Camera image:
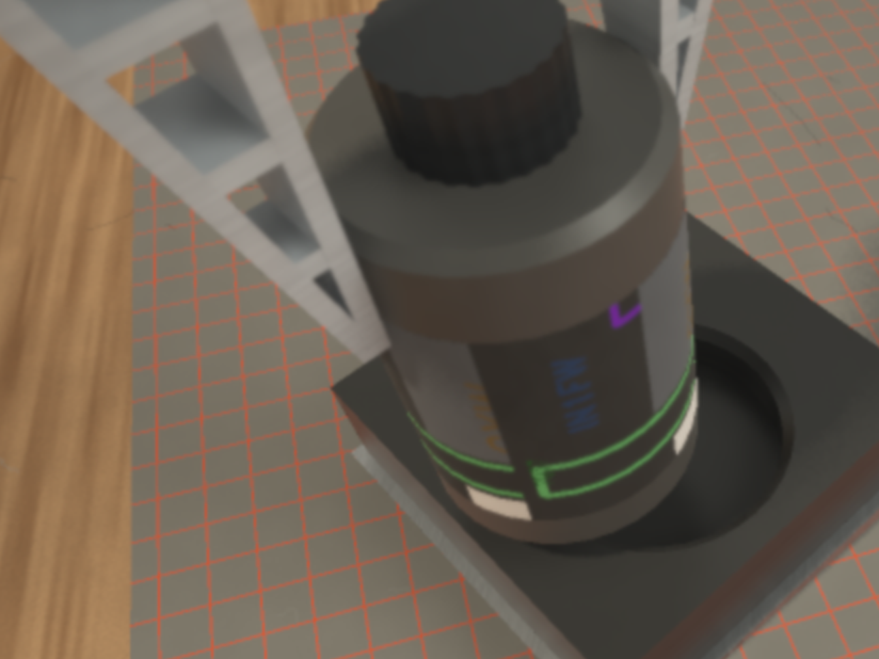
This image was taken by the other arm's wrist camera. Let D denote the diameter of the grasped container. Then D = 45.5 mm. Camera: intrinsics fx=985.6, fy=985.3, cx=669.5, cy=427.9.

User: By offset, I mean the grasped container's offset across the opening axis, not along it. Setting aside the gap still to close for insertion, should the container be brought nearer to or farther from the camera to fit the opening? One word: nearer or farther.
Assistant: farther

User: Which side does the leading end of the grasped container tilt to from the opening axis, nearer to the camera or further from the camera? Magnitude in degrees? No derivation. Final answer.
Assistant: 0 degrees

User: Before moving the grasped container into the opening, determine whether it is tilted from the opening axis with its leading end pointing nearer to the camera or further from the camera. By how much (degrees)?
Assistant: 0 degrees
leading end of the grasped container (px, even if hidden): (567, 430)
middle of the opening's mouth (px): (655, 427)
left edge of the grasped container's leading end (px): (448, 453)
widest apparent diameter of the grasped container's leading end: 240 px
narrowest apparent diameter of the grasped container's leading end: 197 px
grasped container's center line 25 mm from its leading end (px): (543, 340)
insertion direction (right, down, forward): [0.06, 0.55, 0.83]
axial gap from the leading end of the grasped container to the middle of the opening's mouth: 8.3 mm
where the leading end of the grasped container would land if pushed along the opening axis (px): (573, 456)
